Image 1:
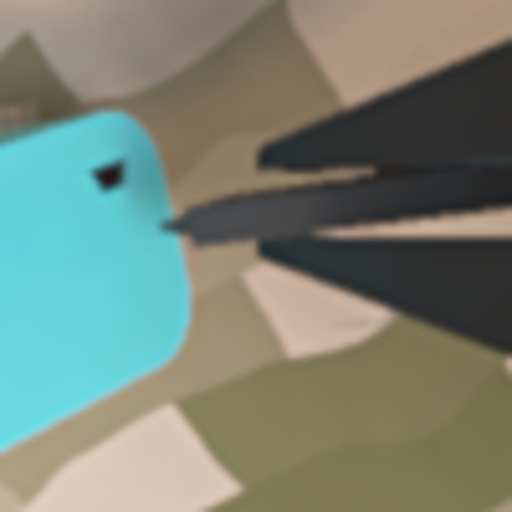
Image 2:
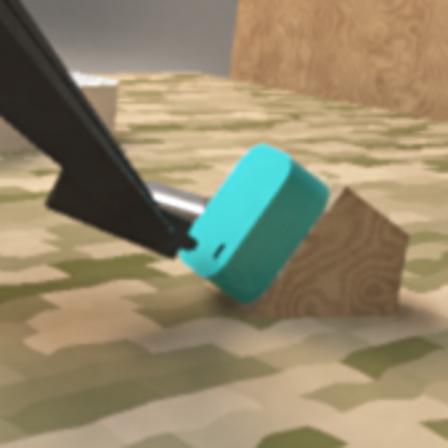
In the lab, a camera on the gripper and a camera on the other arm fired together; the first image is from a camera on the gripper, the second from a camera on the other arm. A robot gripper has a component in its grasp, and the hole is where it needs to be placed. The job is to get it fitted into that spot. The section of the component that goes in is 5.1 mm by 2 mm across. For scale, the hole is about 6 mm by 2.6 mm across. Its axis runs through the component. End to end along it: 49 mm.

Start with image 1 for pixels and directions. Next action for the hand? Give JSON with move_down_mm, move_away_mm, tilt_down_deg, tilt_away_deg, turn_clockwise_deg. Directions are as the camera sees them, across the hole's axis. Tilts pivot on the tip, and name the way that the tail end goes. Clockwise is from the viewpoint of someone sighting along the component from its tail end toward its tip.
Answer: {"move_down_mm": -5.9, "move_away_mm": -3.6, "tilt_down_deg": 2, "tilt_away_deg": -10, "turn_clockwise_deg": -5}
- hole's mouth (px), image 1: x=110, y=176
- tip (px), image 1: x=163, y=227
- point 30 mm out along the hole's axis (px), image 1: x=394, y=139
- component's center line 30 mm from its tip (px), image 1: x=480, y=184
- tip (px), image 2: x=196, y=246
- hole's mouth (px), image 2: x=218, y=251
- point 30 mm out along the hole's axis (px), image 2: x=142, y=197
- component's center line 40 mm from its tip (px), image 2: x=82, y=197
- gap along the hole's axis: 3.1 mm
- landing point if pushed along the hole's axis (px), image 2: x=204, y=251
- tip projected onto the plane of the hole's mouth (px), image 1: x=138, y=229
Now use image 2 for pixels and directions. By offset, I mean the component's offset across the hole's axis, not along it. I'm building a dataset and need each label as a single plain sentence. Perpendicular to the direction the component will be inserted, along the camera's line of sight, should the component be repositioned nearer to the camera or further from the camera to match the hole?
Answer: It should be repositioned nearer to the camera.
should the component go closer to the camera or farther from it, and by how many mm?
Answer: closer to the camera, 6.5 mm
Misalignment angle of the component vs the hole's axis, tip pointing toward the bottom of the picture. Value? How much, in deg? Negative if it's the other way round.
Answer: -10
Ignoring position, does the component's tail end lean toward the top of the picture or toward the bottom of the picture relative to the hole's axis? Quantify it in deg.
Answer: down, 10°
